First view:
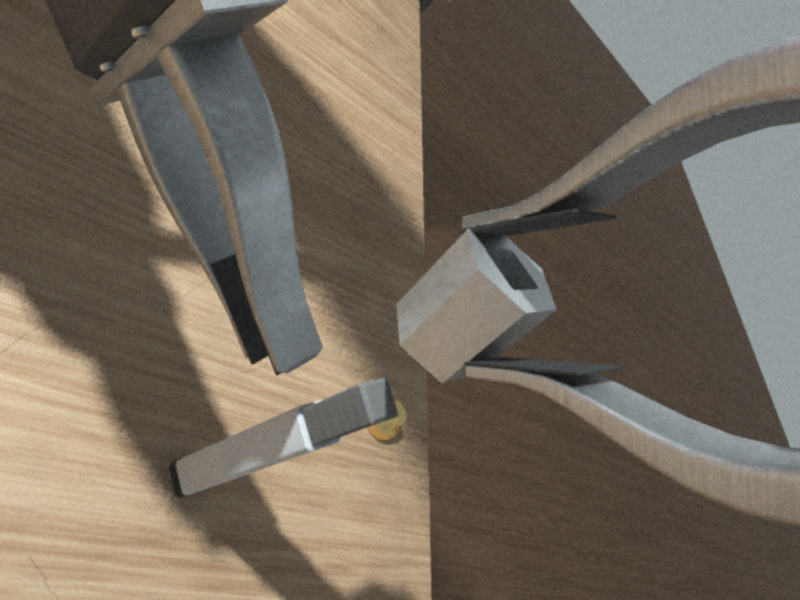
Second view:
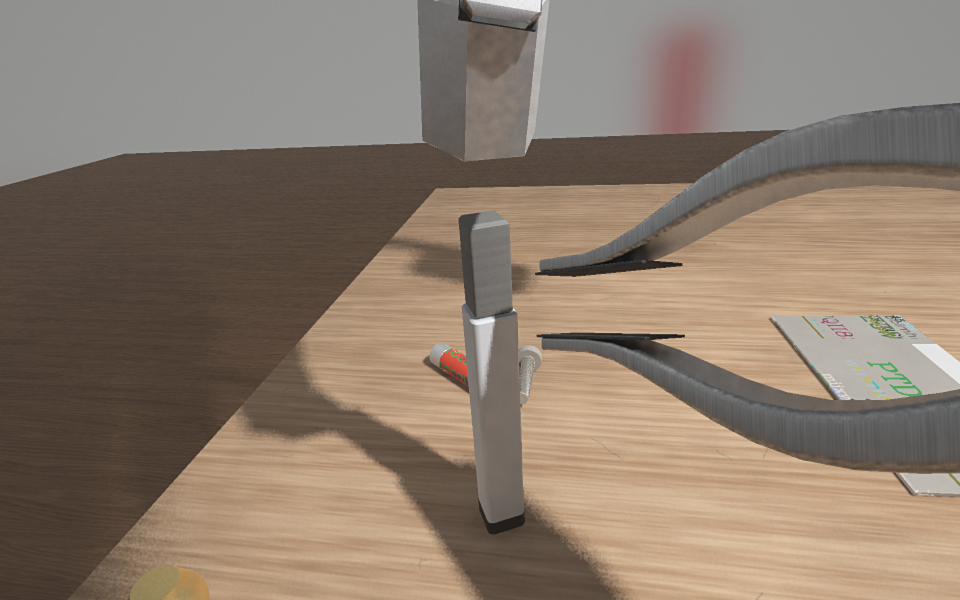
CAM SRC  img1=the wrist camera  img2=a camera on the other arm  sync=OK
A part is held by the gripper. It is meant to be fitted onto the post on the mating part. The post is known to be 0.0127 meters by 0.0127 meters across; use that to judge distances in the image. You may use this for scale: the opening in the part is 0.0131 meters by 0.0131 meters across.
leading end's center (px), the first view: [435, 340]
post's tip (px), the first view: [381, 399]
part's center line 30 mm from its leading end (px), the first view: [506, 274]
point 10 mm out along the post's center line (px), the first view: [404, 390]
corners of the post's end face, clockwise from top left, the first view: [364, 385], [387, 379], [398, 412], [375, 420]
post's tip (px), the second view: [483, 217]
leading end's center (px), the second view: [480, 137]
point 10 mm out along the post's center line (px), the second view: [481, 184]
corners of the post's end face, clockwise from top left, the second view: [461, 215], [494, 209], [505, 219], [471, 225]
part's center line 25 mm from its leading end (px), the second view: [484, 31]
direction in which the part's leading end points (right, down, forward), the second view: [-0.04, 0.76, 0.65]
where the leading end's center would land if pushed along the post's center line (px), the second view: [485, 228]
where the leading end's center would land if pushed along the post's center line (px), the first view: [377, 366]
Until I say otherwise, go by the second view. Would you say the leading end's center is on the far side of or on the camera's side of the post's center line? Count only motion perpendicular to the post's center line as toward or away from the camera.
camera's side
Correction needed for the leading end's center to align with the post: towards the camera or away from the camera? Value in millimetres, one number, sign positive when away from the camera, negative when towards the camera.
10
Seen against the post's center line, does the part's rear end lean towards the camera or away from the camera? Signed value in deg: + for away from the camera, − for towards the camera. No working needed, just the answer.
-14
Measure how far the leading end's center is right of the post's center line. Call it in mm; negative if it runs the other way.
0
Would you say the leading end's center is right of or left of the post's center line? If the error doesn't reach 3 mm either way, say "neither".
neither
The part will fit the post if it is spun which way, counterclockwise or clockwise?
counterclockwise
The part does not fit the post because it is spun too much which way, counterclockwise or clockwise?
clockwise
